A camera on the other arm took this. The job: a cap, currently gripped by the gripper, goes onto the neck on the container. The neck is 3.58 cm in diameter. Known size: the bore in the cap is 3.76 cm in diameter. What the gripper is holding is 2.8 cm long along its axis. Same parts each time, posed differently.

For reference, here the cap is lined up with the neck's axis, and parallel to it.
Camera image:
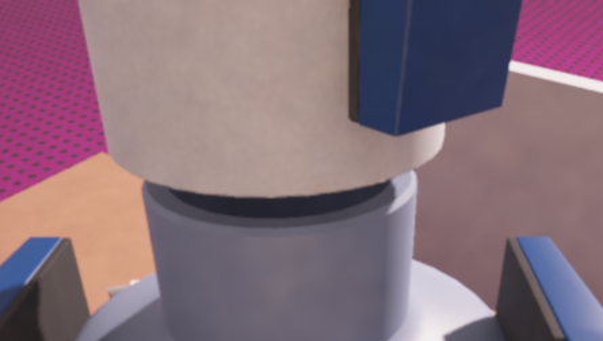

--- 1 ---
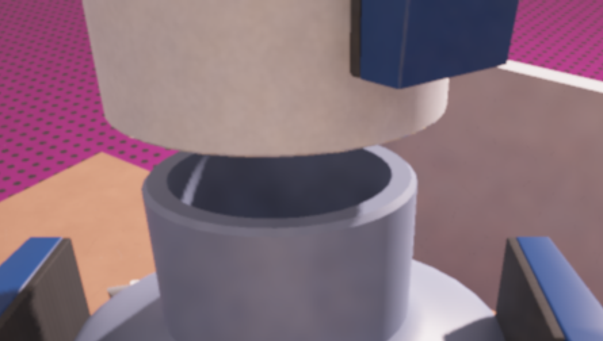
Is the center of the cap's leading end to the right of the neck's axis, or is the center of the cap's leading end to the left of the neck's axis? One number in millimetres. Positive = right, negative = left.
0

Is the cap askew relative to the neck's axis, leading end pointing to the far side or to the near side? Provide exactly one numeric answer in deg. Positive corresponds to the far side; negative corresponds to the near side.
0

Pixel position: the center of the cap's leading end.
(278, 101)

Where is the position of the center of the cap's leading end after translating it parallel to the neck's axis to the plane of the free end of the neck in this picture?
(282, 169)

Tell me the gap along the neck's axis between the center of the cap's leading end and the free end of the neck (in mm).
9 mm

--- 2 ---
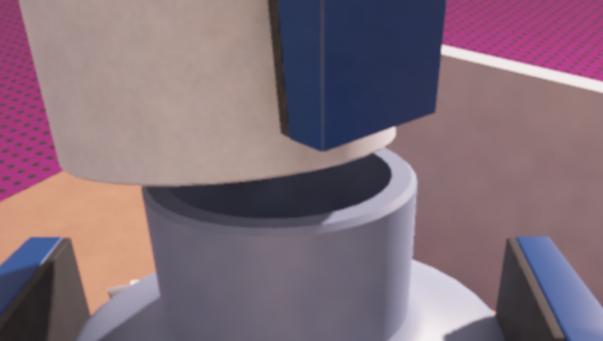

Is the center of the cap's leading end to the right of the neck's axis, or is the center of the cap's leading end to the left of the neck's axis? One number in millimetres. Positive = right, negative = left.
-6

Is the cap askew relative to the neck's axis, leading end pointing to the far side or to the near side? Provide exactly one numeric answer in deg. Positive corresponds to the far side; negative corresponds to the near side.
-8

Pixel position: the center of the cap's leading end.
(232, 144)

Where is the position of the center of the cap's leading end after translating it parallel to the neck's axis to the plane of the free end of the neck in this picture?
(235, 172)

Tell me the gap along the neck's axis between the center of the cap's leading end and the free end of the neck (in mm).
4 mm

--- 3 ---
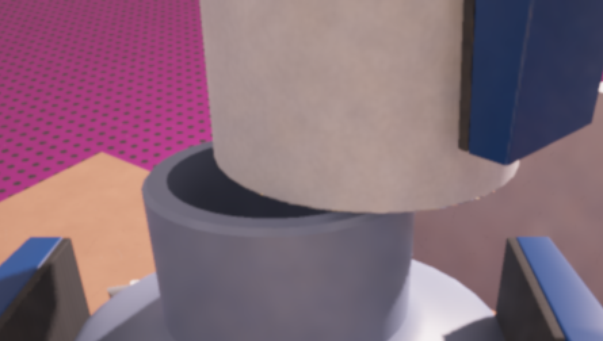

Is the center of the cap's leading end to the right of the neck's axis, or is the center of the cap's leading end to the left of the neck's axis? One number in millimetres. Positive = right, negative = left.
12

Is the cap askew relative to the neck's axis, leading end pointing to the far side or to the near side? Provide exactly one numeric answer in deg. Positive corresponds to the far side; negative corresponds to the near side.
2

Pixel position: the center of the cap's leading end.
(365, 149)

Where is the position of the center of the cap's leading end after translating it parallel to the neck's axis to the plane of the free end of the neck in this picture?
(365, 155)

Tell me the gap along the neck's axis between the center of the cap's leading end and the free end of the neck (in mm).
1 mm

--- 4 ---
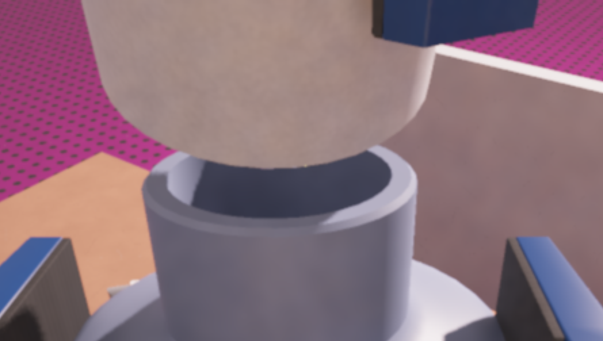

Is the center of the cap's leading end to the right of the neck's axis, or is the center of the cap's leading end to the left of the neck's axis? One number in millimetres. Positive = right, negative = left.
-1

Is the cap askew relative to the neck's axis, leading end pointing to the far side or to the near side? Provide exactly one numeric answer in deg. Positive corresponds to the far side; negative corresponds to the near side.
22

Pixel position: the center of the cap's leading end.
(268, 60)

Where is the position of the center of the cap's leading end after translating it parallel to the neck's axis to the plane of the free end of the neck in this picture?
(274, 156)

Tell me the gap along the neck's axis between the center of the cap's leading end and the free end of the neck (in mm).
13 mm
